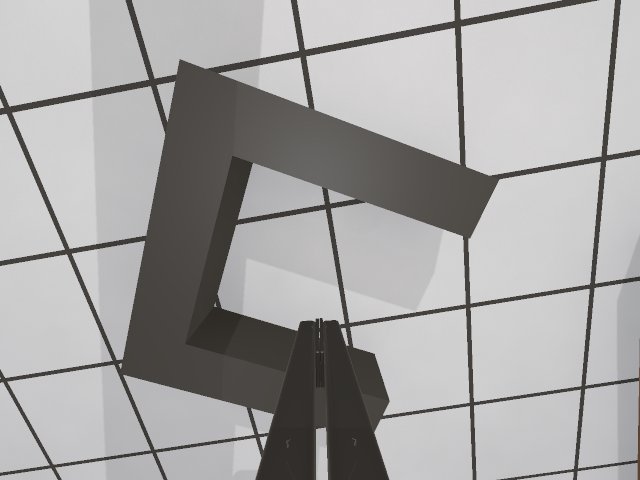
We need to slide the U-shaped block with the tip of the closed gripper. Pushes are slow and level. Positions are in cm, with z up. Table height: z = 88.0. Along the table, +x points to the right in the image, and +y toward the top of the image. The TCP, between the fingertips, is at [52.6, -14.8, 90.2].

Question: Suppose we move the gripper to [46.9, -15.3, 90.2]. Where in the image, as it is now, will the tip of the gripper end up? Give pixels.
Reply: [167, 346]

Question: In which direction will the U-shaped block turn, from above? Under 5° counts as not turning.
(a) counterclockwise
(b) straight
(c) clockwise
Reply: c

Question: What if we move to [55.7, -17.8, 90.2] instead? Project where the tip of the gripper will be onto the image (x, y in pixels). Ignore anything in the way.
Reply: [396, 397]

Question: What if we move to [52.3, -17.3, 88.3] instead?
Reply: [313, 357]
